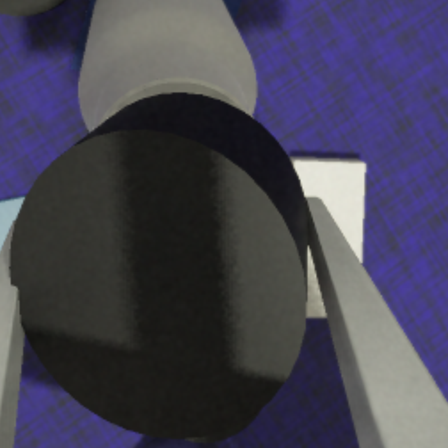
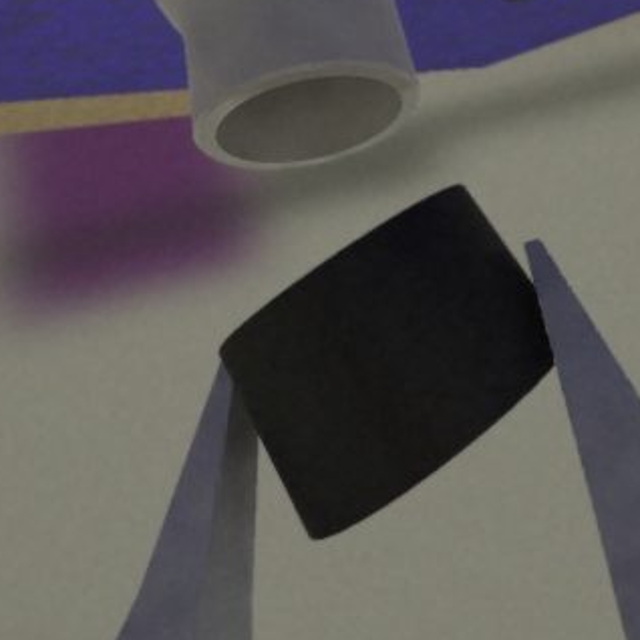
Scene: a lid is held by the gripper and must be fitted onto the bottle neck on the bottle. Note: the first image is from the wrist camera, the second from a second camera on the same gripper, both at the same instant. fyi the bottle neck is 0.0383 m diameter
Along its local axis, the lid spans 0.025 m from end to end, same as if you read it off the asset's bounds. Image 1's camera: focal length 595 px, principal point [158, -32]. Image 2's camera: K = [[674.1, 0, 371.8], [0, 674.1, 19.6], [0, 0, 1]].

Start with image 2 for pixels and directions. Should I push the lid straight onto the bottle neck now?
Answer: Not yet. Tilt the lid's back end 20° left and 7° toward the camera, pivoting on its leading end. Move the lid 1 mm left and 3 mm toward the camera. Then guide it straight on.

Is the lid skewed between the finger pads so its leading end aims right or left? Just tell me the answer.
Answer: Left
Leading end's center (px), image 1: [185, 211]
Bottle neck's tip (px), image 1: [176, 158]
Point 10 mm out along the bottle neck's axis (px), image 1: [180, 185]
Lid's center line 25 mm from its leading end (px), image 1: [149, 282]
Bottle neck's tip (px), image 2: [311, 123]
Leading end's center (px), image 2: [347, 266]
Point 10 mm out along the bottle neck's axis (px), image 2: [322, 180]
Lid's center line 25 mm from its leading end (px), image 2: [442, 424]
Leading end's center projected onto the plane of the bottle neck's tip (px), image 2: [319, 129]
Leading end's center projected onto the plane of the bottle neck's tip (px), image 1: [176, 144]
